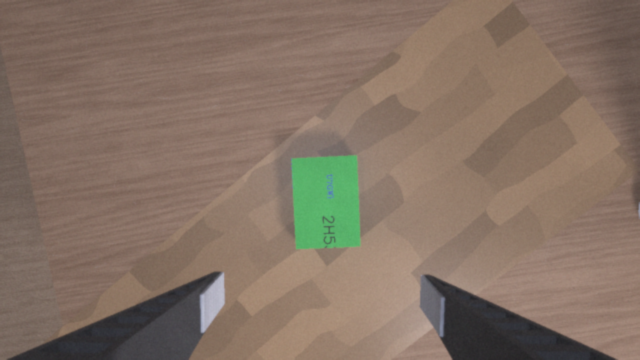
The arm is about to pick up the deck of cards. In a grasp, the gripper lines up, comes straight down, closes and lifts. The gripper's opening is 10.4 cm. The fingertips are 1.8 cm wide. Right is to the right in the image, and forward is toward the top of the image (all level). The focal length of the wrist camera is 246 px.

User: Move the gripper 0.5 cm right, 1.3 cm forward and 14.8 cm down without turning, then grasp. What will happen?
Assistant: It's held firmly, and lifts cleanly.
